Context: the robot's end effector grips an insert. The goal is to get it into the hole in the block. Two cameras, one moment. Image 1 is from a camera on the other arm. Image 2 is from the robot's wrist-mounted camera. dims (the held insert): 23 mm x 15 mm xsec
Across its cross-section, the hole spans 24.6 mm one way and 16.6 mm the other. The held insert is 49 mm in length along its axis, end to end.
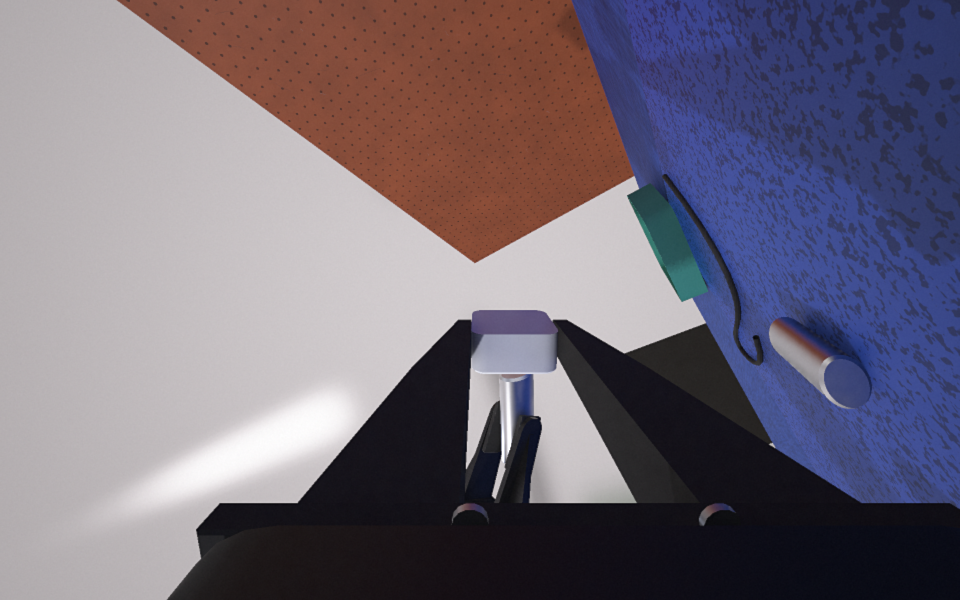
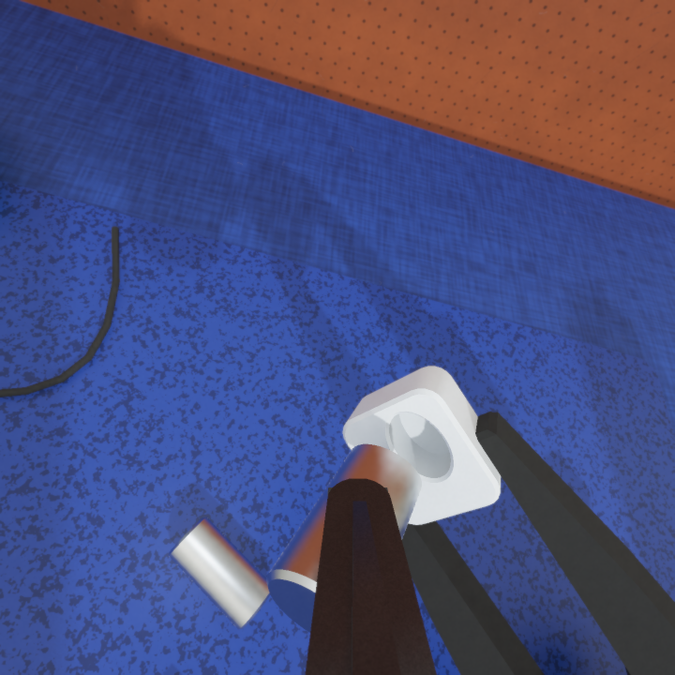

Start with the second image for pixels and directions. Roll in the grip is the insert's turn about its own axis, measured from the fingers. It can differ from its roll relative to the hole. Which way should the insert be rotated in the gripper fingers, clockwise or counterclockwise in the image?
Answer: Counterclockwise
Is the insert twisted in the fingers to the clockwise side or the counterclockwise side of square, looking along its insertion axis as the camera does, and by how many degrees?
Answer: the clockwise side, 16 degrees
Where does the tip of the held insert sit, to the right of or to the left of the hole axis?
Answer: left
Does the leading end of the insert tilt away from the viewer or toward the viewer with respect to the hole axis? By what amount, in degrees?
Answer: 1° toward
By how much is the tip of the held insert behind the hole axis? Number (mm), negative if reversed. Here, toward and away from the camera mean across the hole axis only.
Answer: 4
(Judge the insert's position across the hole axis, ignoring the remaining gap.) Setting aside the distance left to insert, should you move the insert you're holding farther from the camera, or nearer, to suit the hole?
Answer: Nearer
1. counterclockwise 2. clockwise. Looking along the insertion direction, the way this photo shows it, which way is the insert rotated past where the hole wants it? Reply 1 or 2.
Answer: 1
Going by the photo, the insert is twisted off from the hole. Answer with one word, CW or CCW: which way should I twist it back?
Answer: CW
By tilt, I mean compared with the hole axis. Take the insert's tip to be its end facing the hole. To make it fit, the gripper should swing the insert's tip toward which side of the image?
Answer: Left
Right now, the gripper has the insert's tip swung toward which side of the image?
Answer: Right
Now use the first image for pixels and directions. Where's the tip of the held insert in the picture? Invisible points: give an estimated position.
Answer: (516, 370)
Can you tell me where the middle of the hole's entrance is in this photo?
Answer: (502, 353)
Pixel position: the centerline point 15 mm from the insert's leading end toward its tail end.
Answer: (517, 397)
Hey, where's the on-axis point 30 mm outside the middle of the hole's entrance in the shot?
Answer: (501, 409)
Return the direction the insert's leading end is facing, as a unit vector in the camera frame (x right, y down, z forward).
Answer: [-0.05, -0.97, -0.23]
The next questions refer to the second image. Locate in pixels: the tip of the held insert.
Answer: (386, 467)
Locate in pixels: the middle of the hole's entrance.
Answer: (418, 447)
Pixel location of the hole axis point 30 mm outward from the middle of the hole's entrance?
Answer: (395, 515)
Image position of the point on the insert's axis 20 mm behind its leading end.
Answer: (362, 513)
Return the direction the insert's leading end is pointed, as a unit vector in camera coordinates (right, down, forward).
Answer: [0.41, -0.34, 0.85]
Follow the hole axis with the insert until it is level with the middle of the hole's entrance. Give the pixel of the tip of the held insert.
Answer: (394, 448)
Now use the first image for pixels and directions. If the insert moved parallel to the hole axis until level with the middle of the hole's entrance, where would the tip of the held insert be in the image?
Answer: (516, 351)
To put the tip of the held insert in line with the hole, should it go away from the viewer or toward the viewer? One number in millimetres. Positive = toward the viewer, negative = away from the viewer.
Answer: 3
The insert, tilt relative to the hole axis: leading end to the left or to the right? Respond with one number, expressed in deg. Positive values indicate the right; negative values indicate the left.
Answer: -3
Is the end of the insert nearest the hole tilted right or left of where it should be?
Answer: left
